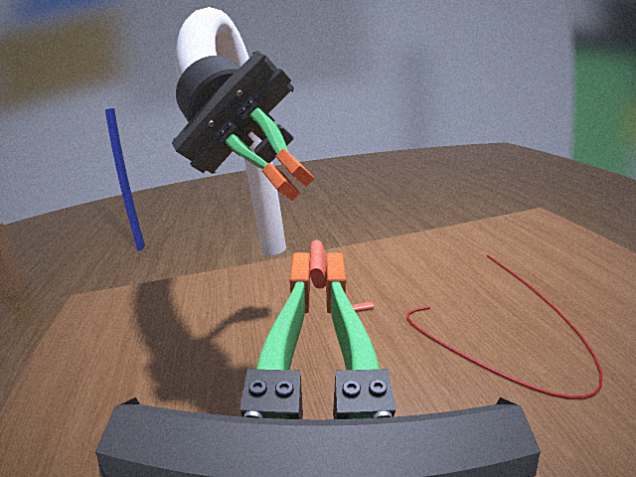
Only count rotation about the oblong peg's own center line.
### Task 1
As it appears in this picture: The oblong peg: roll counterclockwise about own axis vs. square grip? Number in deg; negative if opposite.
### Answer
19

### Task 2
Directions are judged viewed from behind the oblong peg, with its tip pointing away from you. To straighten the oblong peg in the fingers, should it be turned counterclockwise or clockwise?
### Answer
clockwise

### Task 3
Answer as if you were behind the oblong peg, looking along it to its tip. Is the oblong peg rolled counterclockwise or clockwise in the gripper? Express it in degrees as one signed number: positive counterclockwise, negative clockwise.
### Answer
19
